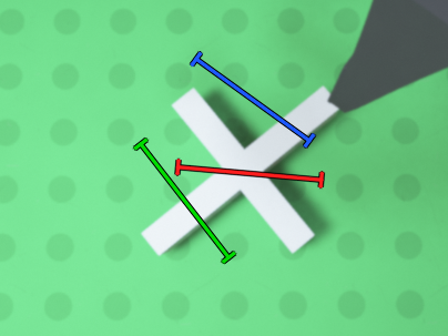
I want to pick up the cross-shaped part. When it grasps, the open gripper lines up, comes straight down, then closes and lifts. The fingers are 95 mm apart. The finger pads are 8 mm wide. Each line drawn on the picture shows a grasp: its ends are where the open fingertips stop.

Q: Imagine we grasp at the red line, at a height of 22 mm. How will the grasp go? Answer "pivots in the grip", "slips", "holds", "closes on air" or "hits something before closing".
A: holds
